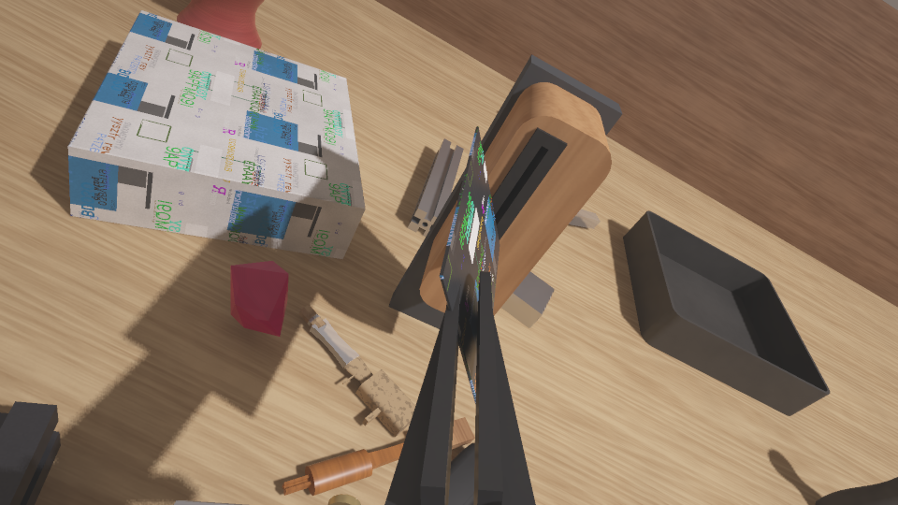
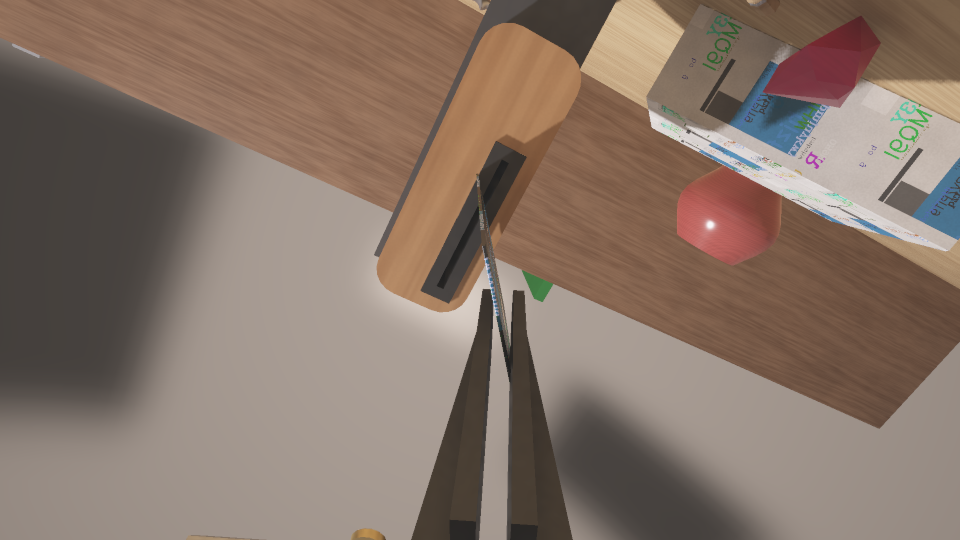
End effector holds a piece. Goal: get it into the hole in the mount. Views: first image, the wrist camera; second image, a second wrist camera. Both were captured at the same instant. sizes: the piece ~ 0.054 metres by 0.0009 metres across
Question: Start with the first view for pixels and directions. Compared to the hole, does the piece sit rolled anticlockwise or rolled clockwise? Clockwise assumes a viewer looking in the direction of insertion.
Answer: Anticlockwise

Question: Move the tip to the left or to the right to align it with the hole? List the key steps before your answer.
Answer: Tip at (488, 190), hole at (507, 203)
Gap along the axis ≈ 0.1 mm
Pushed straight in, it lands at (489, 190)
Its miss has a component of 19.6 px to the left
Scale that way ≈ 2.51 px/mm
Offset = 19.6 / 2.51 = 7.8 mm
Final answer: Right

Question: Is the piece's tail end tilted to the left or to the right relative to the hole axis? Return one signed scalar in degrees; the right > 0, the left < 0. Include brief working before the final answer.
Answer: Tip at (488, 190)
50 mm back along its center line: (476, 269)
If it were straight, that would be at (476, 269)
The difference has a component of 0.0 px to the left
At about 3.16 px/mm, that's 0.0 / 3.16 = 0.0 mm
Its tail end leans asin(0.0 / 50) = 0° that way
Final answer: 0

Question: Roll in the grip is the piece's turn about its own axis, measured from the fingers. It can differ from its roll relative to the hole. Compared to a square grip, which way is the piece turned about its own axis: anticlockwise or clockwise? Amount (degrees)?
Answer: 12° anticlockwise

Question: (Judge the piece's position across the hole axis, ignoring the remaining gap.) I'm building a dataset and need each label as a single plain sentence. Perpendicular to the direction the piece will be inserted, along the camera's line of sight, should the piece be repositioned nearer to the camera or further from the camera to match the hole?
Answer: It should be repositioned further from the camera.

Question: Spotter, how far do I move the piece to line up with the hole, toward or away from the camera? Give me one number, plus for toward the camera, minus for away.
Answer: -5.4 mm

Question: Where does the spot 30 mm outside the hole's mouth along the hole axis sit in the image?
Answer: (502, 247)

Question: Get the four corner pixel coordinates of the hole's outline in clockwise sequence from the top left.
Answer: (541, 145), (548, 149), (477, 252), (471, 249)

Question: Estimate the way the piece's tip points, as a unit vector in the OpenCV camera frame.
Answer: [0.14, -0.60, 0.79]

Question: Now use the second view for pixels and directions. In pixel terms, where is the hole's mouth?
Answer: (471, 227)

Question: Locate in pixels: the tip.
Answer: (490, 241)

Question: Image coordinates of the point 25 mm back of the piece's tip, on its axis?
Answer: (493, 263)

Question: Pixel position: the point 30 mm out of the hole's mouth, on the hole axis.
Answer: (471, 252)

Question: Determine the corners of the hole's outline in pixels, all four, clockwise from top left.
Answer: (501, 159), (509, 163), (443, 289), (436, 286)

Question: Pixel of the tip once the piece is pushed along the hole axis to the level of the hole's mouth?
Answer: (490, 241)
